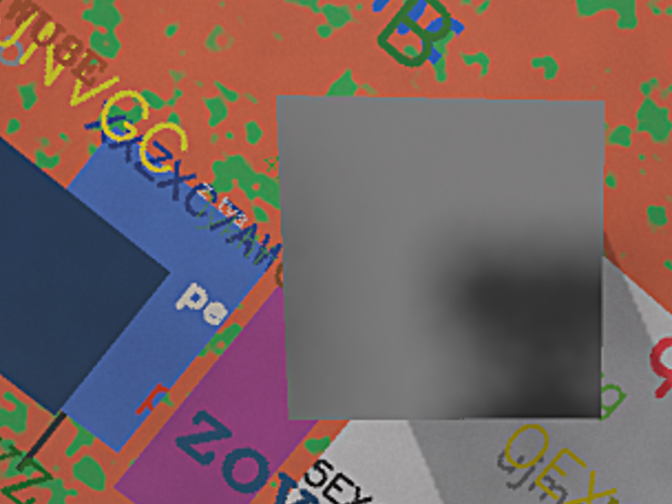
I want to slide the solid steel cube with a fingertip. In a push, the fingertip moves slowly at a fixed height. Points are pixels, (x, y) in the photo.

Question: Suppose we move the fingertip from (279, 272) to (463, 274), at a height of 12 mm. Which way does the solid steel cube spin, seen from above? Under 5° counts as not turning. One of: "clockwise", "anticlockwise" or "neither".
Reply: neither
